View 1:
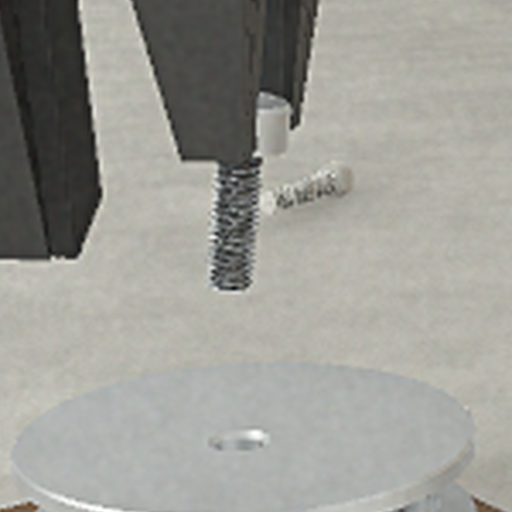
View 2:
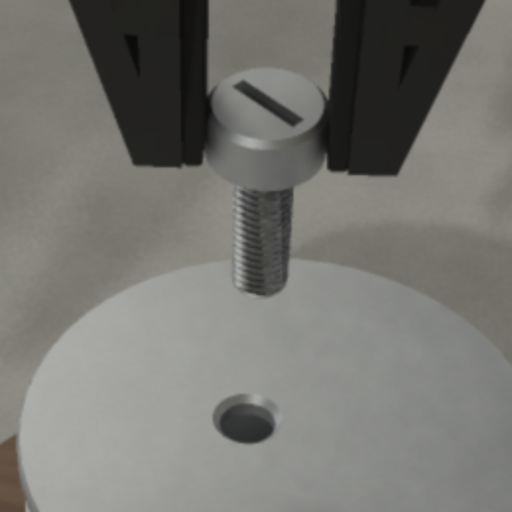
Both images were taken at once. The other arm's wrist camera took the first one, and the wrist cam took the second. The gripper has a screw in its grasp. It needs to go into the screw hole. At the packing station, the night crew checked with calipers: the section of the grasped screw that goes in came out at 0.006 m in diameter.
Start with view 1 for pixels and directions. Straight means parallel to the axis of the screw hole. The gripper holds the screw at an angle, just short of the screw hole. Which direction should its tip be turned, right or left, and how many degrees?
Right, 8 degrees

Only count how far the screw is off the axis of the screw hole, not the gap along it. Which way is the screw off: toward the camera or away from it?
Away from the camera, 1 mm.

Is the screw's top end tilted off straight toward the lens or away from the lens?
Toward the lens, 3 degrees.

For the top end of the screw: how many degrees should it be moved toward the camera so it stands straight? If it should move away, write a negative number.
-3°
